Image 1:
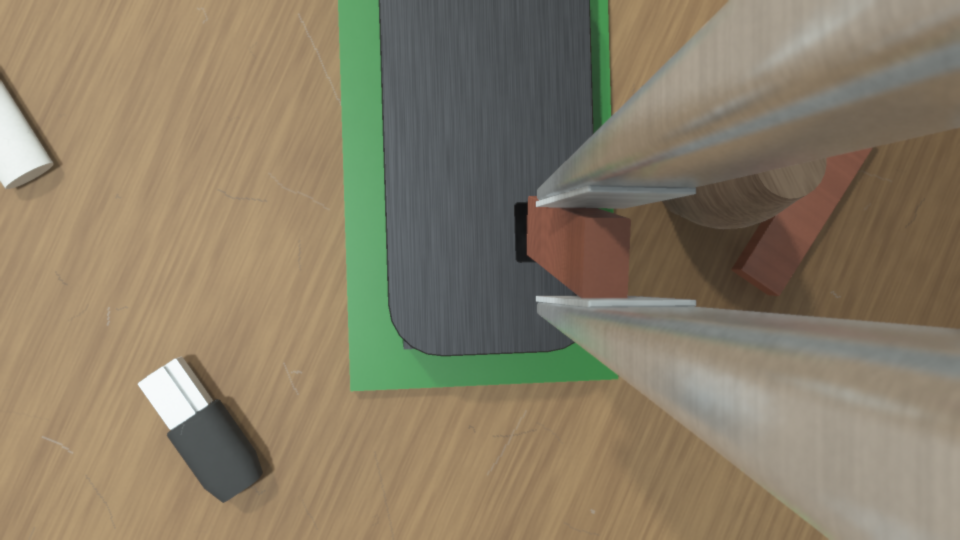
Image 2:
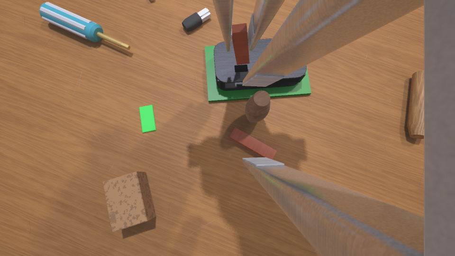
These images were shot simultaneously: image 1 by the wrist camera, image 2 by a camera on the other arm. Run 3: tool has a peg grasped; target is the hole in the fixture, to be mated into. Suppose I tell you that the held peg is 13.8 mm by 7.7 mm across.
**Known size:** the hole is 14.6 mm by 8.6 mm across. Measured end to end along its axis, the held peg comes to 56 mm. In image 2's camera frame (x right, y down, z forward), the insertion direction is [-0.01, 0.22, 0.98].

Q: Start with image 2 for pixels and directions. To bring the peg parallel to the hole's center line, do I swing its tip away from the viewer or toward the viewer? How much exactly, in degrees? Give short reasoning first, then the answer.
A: Tip at (242, 60)
50 mm back along its center line: (239, 32)
If it were straight, that would be at (247, 31)
The difference has a component of 2.0 px toward the viewer
At about 1.02 px/mm, that's 2.0 / 1.02 = 2.0 mm
Its rear end leans asin(2.0 / 50) = 2° that way, so its tip points away from the viewer
Answer: toward, 2 deg

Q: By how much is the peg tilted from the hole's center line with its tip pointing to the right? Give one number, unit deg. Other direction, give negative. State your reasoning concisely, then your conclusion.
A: Tip at (242, 60)
50 mm back along its center line: (239, 32)
If it were straight, that would be at (247, 31)
The difference has a component of 8.2 px to the left
At about 1.16 px/mm, that's 8.2 / 1.16 = 7.1 mm
Its rear end leans asin(7.1 / 50) = 8° that way, so its tip points to the right
Answer: 8

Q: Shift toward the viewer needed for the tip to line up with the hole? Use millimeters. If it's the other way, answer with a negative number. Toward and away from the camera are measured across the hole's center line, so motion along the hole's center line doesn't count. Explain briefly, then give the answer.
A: Tip at (242, 60), hole at (241, 68)
Gap along the axis ≈ 16.6 mm
Pushed straight in, it lands at (241, 68)
Its miss has a component of 0.2 px away from the viewer
Scale that way ≈ 0.79 px/mm
Offset = 0.2 / 0.79 = 0.3 mm
Answer: 0.3

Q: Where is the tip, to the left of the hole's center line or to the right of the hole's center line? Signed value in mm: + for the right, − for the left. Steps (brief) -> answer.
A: Tip at (242, 60), hole at (241, 68)
Gap along the axis ≈ 16.6 mm
Pushed straight in, it lands at (241, 68)
Its miss has a component of 0.6 px to the right
Scale that way ≈ 0.87 px/mm
Offset = 0.6 / 0.87 = 0.7 mm
Answer: 0.7

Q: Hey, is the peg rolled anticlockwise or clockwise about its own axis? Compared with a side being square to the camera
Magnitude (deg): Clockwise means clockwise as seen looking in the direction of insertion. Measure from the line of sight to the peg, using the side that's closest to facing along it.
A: clockwise, 3 deg
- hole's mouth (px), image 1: (532, 232)
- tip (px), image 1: (544, 225)
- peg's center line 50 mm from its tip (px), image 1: (597, 254)
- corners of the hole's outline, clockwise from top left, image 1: (514, 203), (548, 202), (550, 260), (516, 261)
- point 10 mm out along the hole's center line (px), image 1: (539, 230)
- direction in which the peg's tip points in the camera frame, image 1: [-0.11, -0.16, 0.98]
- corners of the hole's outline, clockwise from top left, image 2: (234, 65), (247, 64), (247, 71), (235, 72)
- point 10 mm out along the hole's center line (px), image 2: (241, 64)
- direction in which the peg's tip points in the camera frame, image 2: [0.13, 0.20, 0.97]
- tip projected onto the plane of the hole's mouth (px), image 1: (532, 229)
